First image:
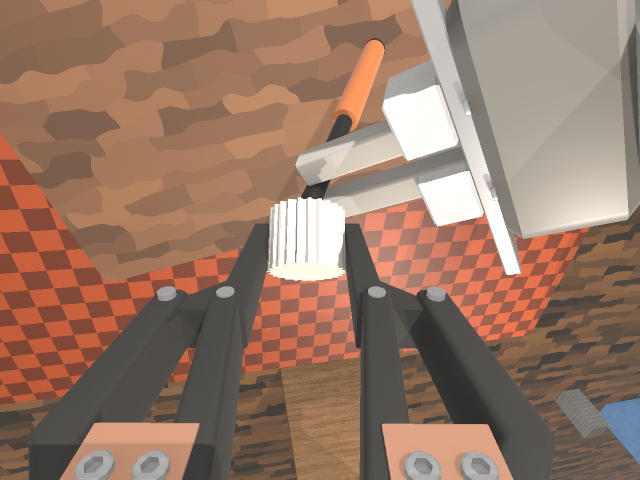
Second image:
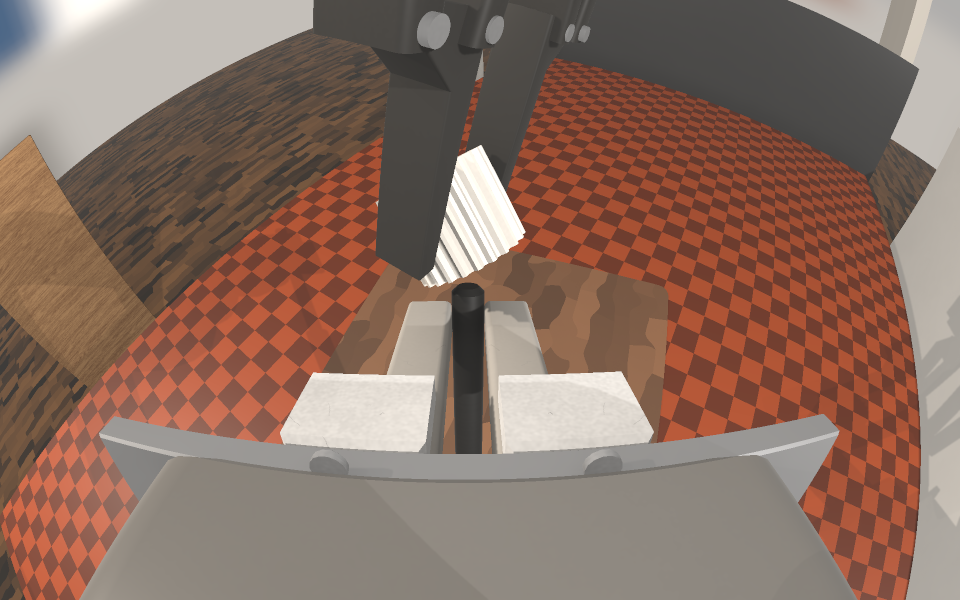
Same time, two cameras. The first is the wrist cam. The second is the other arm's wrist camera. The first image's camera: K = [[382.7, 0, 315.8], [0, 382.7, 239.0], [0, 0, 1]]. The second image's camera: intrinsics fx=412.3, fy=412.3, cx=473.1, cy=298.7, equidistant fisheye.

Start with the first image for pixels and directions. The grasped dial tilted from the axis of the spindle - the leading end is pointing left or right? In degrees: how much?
left, 20°
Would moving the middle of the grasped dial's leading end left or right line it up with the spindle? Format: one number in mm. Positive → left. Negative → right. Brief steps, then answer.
Leading end at (307, 213), spindle at (310, 202)
Gap along the axis ≈ 8.7 mm
Pushed straight on, it lands at (313, 198)
Its miss has a component of 1.3 px right
Scale that way ≈ 2.49 px/mm
Offset = 1.3 / 2.49 = 0.5 mm
Answer: 0.5
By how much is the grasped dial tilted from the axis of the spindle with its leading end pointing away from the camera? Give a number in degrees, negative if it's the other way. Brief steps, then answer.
If it were straight, the grasped dial would be seen about 47° from end-on
It's seen about 67° from end-on
Its rear end leans 67 - 47 = 20° away from the camera, so its leading end points towards the camera
Answer: -20
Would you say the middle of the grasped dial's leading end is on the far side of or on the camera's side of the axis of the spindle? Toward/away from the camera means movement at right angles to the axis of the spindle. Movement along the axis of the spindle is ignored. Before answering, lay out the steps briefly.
The first image: leading end at (307, 213), spindle at (310, 202)
The second image: leading end at (473, 255), spindle at (468, 285)
Let g be the gap along the axis, d the offset away from the first image's camera, and s the offset to the right in the first image
s ≈ 0.5 mm
In the first image it looks 4.4 mm out along the axis: 0.71 g + 0.71 d = 4.4
In the second image it looks 7.5 mm out along the axis: 0.95 g + 0.24 d - 0.22 s = 7.5
Solving: g = 8.6 mm, d = -2.4 mm
Answer: camera's side
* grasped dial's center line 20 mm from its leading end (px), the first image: (306, 263)
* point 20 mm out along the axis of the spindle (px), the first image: (295, 237)
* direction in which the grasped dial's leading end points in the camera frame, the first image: [0.00, -0.95, 0.32]
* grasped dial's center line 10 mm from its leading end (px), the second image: (454, 220)
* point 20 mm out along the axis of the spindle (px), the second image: (468, 209)
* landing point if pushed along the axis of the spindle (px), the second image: (472, 288)
